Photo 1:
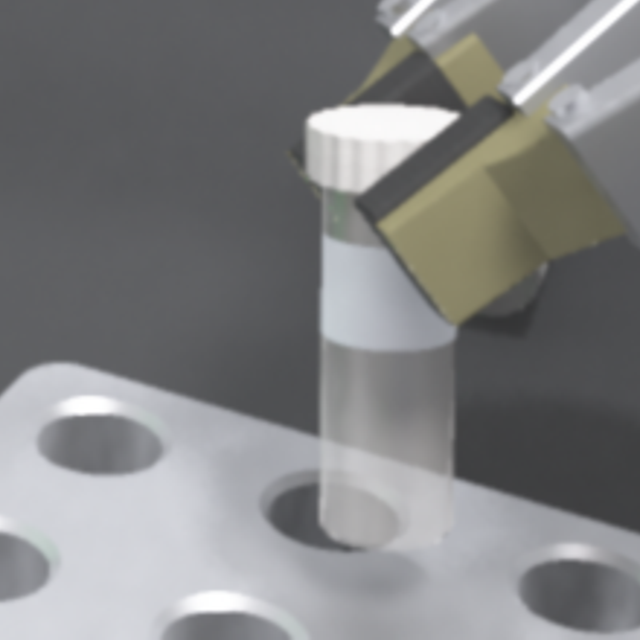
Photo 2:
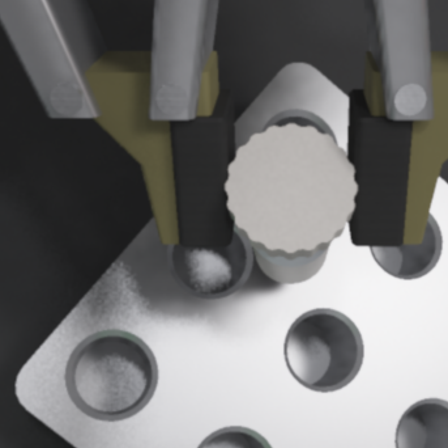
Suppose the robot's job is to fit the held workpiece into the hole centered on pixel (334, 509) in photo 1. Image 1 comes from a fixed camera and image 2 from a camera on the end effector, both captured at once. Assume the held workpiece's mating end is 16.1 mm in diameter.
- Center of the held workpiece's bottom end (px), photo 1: (385, 531)
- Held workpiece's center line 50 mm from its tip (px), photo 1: (390, 135)
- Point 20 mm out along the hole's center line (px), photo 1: (347, 374)
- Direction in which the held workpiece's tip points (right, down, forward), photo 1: [0.01, 0.99, 0.13]
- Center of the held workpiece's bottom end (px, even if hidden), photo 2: (291, 248)
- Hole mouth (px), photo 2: (210, 256)
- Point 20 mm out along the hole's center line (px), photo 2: (224, 239)
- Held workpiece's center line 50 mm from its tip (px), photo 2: (291, 190)
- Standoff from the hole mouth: 7.6 mm
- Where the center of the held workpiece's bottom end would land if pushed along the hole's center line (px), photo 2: (283, 254)
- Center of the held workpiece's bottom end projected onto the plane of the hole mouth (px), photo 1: (380, 582)
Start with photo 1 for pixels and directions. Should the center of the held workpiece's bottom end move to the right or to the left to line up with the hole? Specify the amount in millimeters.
Left, 6.6 mm
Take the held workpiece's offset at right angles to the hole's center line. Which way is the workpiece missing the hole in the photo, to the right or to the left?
It's missing it to the right.
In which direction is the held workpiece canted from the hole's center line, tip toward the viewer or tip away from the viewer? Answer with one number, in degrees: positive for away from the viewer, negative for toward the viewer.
-13
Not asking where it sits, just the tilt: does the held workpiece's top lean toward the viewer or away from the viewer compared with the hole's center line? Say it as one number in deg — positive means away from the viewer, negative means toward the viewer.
13
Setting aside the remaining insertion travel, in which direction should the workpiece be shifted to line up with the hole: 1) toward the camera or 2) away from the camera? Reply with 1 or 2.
2
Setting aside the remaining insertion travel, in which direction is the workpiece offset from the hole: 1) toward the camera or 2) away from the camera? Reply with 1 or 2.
1
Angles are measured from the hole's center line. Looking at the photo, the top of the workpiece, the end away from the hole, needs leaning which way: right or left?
right
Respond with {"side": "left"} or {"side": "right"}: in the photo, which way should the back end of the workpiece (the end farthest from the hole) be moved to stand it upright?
{"side": "right"}
